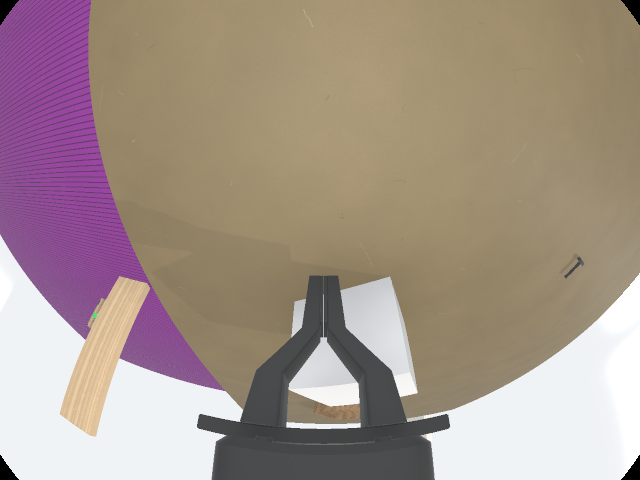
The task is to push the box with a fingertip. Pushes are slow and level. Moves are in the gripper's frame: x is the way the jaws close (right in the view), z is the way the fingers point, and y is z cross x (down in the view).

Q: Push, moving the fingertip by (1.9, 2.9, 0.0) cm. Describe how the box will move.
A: It slides, and turns clockwise by about 25° (seen from above).

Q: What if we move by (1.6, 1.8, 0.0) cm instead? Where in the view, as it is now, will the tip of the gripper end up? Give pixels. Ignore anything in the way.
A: (351, 305)

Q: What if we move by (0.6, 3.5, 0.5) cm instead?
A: (334, 312)
